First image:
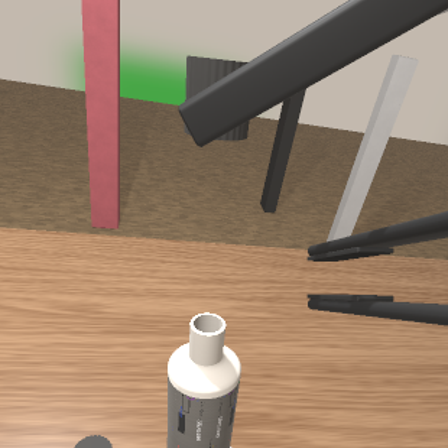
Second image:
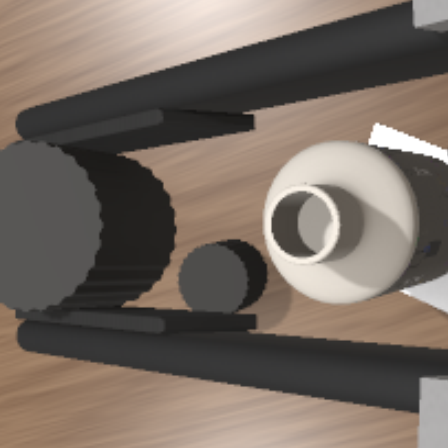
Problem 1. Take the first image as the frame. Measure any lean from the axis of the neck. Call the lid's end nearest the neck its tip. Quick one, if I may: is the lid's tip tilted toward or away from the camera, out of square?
Toward
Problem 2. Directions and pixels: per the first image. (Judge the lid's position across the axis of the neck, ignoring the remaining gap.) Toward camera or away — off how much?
1.0 mm away from the camera.
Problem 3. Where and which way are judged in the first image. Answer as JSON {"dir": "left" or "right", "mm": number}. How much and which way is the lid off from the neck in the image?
{"dir": "left", "mm": 2.3}
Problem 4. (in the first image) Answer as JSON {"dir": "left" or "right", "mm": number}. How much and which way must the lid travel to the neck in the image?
{"dir": "right", "mm": 2.3}
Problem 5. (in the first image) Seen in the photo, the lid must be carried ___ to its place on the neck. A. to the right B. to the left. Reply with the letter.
A
